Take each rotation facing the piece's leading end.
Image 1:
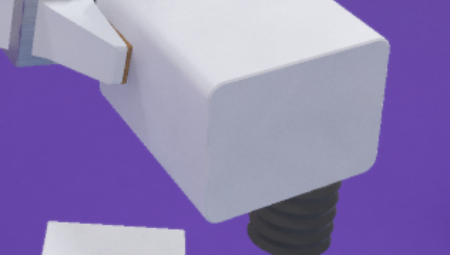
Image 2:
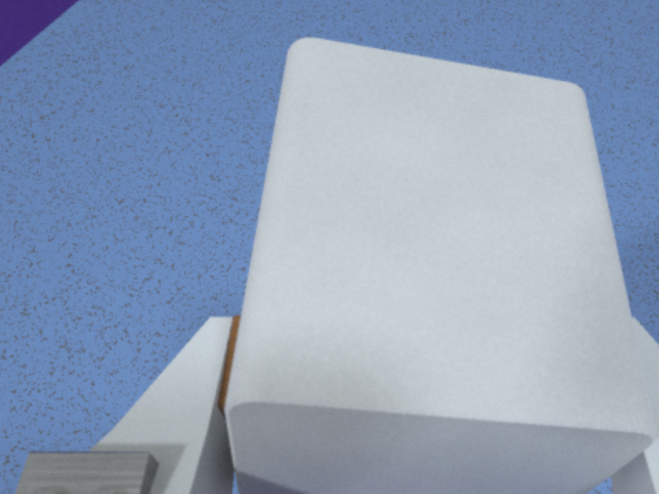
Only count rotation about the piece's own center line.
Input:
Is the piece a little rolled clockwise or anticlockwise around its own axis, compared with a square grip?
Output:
Anticlockwise

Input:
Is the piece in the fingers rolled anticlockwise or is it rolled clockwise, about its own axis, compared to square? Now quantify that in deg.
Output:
Anticlockwise, 11°
